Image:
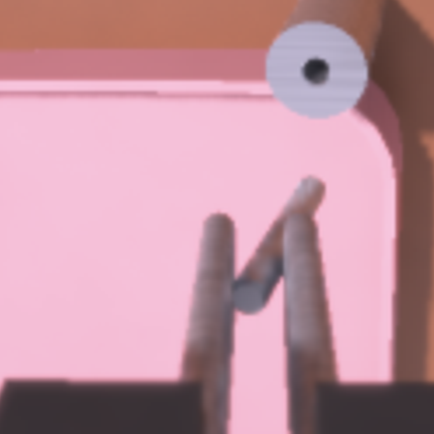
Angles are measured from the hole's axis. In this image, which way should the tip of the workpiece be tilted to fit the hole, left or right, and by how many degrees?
Left, 4 degrees
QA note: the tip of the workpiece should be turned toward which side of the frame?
Left
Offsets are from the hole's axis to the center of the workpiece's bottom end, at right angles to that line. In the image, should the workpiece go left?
Yes
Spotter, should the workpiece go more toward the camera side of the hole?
Yes
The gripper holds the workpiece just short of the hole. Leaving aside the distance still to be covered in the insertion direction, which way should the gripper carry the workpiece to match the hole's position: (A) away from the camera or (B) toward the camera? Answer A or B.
B
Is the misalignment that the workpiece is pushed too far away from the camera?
Yes
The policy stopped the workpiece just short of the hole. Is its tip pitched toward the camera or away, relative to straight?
Its tip is pitched away from the camera.
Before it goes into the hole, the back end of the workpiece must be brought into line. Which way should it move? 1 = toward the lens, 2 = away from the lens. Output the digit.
2
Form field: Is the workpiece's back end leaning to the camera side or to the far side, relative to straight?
The back end leans 7° to the camera side.
